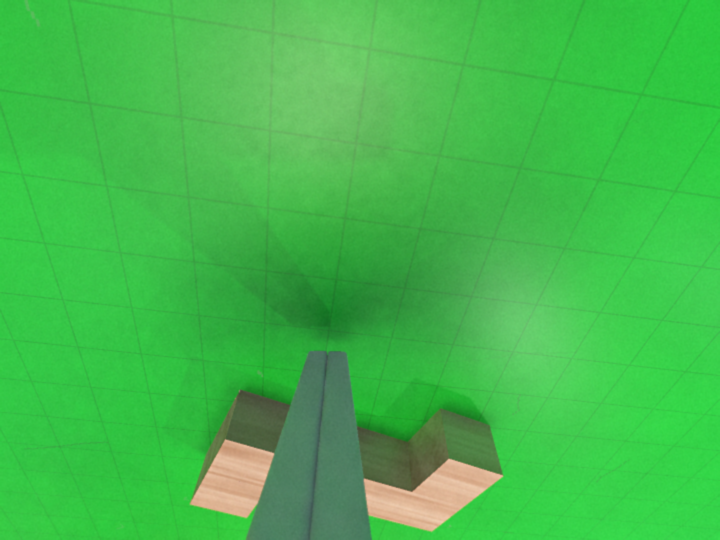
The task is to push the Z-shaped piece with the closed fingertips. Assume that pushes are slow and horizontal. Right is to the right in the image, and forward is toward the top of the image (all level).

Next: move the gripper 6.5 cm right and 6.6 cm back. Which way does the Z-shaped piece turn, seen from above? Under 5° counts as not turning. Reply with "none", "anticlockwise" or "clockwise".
clockwise

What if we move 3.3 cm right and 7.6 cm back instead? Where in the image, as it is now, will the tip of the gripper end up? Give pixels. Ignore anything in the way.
[412, 481]

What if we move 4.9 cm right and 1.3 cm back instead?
[471, 383]

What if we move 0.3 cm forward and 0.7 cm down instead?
[329, 336]
